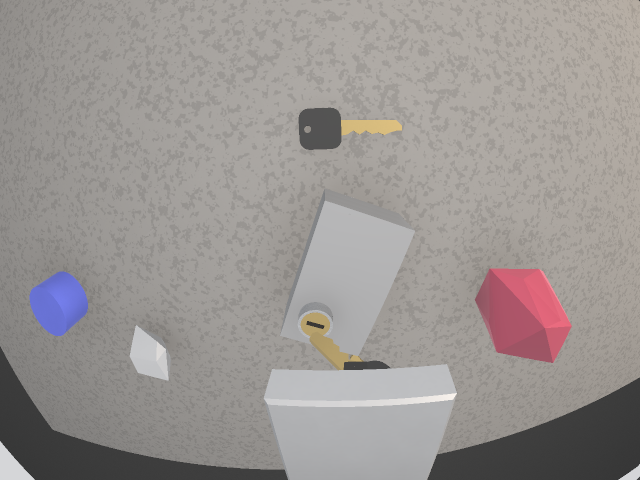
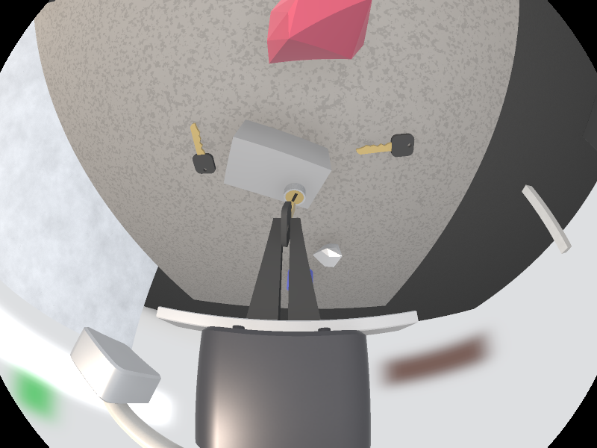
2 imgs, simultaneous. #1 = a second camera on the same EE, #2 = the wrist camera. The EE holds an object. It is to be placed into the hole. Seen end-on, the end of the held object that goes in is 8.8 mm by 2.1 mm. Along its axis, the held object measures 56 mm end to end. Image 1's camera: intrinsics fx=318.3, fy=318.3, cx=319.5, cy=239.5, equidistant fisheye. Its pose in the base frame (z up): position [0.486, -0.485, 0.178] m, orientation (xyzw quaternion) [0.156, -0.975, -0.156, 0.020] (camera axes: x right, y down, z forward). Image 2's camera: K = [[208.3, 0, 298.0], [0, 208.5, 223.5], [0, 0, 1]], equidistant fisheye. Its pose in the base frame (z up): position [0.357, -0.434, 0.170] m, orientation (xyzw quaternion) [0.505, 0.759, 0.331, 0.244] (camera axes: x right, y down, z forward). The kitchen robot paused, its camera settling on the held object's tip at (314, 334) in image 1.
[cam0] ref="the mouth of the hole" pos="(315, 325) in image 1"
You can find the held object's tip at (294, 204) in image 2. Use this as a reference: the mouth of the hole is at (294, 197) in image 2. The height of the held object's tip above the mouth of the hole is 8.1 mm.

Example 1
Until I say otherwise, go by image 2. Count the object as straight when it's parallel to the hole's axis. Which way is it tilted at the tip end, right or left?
right

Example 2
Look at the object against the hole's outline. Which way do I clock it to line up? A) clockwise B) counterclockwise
A

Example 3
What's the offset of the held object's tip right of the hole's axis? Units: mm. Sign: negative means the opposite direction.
0

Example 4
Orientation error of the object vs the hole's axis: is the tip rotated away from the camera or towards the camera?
Away

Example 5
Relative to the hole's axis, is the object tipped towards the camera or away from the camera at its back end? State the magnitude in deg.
Towards, 29°
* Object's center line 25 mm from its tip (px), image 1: (342, 360)
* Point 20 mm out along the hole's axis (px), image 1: (314, 349)
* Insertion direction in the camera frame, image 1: [0.01, -0.31, 0.95]
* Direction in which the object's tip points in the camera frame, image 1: [-0.47, -0.20, 0.86]
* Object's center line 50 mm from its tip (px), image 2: (285, 226)
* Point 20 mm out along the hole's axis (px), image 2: (293, 215)
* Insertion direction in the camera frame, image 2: [0.04, -0.75, 0.66]
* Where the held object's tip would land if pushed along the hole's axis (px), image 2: (294, 197)
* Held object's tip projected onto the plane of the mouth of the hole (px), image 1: (315, 325)

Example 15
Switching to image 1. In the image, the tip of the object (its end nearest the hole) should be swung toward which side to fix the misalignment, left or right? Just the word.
right

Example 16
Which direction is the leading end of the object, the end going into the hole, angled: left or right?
left
